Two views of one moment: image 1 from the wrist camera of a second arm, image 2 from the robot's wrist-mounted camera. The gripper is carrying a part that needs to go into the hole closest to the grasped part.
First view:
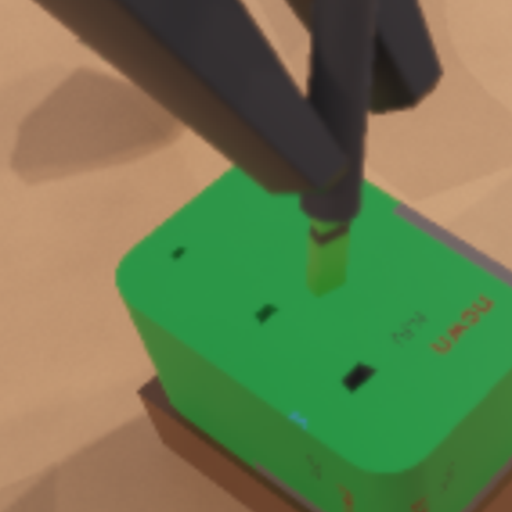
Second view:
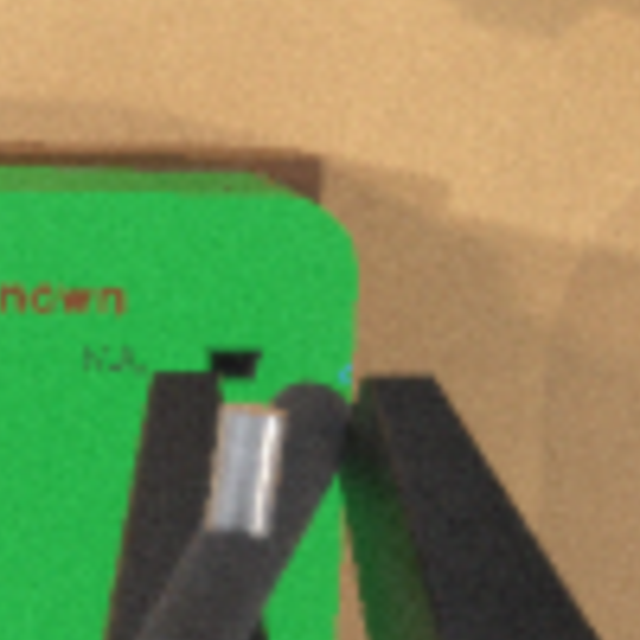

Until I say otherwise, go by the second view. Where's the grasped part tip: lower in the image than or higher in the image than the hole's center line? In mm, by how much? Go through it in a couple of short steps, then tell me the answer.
Tip at (324, 399), hole at (233, 365)
Gap along the axis ≈ 23.6 mm
Pushed straight in, it lands at (276, 347)
Its miss has a component of 18.5 px toward the top of the picture
Scale that way ≈ 11.25 px/mm
Offset = 18.5 / 11.25 = 1.6 mm
Final answer: higher, 1.6 mm
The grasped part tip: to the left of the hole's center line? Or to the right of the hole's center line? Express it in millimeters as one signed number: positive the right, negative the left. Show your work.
Tip at (324, 399), hole at (233, 365)
Gap along the axis ≈ 23.6 mm
Pushed straight in, it lands at (276, 347)
Its miss has a component of 42.4 px to the right
Scale that way ≈ 11.51 px/mm
Offset = 42.4 / 11.51 = 3.7 mm
Final answer: 3.7
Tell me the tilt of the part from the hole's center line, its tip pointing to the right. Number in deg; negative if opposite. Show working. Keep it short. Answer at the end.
Tip at (324, 399)
50 mm back along its center line: (232, 566)
If it were straight, that would be at (498, 591)
The difference has a component of 260.7 px to the left
At about 19.88 px/mm, that's 260.7 / 19.88 = 13.1 mm
Its back end leans asin(13.1 / 50) = 15° that way, so its tip points to the right
Final answer: 15
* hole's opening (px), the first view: (357, 376)
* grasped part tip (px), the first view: (324, 286)
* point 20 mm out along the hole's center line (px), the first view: (339, 279)
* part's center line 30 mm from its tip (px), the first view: (342, 32)
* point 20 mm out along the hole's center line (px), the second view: (267, 410)
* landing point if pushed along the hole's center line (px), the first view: (348, 401)
